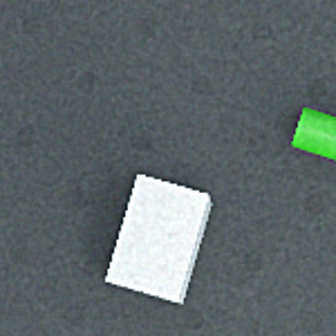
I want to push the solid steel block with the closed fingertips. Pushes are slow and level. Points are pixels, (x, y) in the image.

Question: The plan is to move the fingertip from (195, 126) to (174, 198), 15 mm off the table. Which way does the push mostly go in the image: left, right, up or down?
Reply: down

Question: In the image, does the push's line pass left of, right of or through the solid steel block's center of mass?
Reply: Through it

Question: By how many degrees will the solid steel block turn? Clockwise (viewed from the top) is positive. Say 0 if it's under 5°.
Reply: 0
